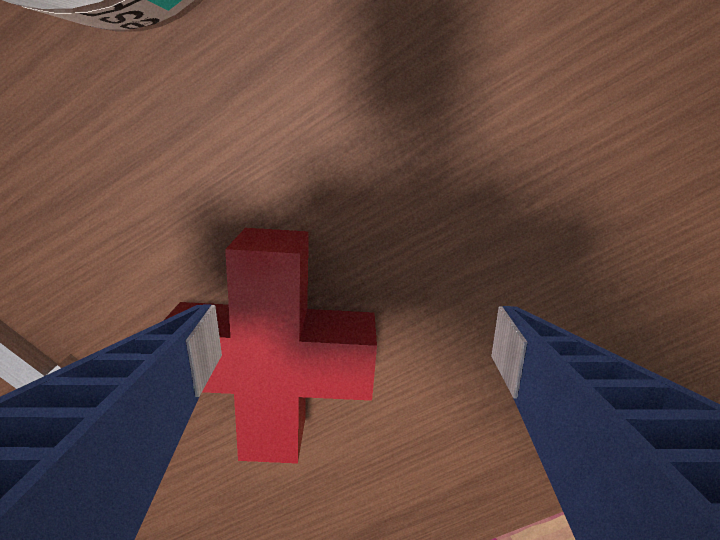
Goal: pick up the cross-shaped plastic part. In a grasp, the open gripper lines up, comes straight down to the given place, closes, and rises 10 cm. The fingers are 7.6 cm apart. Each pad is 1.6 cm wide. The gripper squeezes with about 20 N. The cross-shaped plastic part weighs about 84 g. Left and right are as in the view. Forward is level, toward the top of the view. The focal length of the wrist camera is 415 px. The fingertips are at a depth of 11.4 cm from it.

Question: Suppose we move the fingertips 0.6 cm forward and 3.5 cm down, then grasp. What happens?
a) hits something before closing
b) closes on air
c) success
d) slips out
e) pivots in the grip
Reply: a

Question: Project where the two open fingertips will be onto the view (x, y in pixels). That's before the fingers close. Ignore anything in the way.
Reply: (248, 265) and (465, 266)

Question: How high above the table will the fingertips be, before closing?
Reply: 2.0 cm

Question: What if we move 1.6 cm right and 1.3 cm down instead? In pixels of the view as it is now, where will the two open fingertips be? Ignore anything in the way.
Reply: (286, 309) and (535, 310)

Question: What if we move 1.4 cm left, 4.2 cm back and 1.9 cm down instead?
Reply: (209, 405) and (423, 406)

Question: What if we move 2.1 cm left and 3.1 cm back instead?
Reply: (163, 419) and (415, 420)
